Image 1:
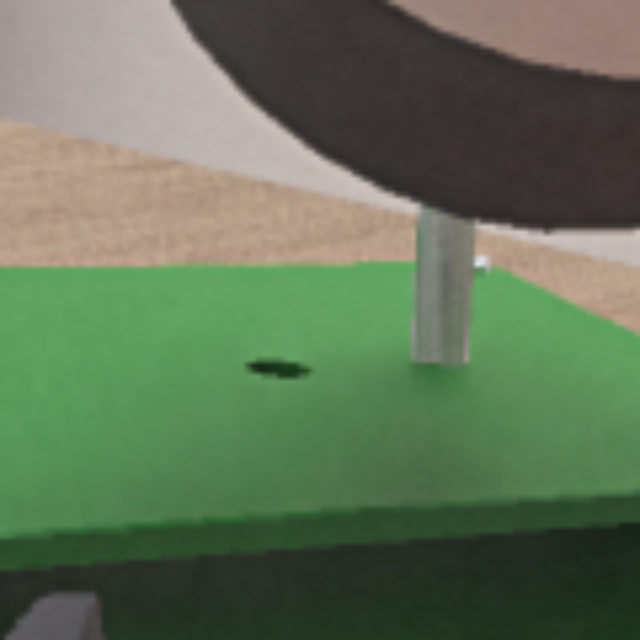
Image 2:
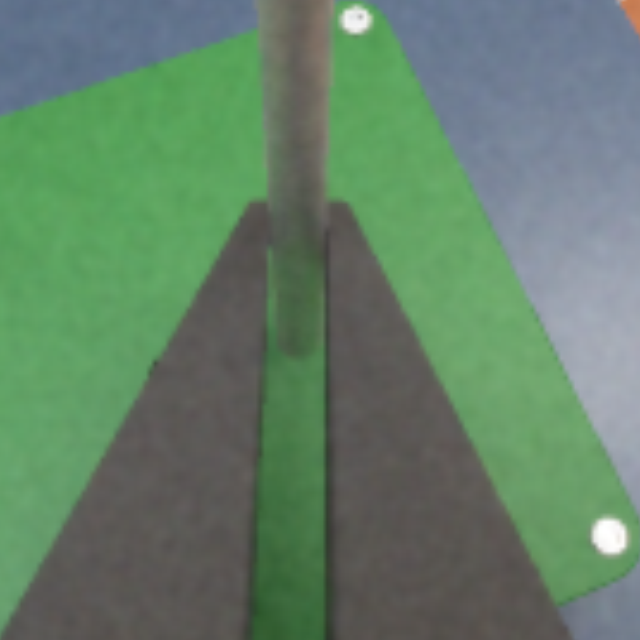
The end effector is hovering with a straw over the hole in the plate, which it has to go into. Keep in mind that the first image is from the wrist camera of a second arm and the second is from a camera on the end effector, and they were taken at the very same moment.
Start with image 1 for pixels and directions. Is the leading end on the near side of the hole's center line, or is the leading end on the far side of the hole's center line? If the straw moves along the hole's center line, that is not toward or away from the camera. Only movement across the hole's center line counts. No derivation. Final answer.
Far side

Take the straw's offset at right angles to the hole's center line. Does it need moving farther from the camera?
No.

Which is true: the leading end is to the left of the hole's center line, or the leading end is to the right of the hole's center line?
Right

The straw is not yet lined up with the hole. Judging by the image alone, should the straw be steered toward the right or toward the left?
Toward the left
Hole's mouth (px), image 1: (279, 369)
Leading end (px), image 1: (439, 360)
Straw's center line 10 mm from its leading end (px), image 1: (444, 272)
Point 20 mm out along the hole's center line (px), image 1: (291, 190)
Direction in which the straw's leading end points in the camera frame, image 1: [-0.07, 0.97, 0.23]
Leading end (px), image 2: (299, 337)
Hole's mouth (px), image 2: (173, 377)
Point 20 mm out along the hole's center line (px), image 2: (157, 338)
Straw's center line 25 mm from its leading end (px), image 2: (298, 259)
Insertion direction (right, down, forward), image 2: [0.00, 0.39, 0.92]
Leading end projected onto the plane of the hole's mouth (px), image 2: (299, 339)
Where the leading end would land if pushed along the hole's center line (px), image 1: (438, 366)

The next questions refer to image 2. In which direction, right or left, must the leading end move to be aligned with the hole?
Left
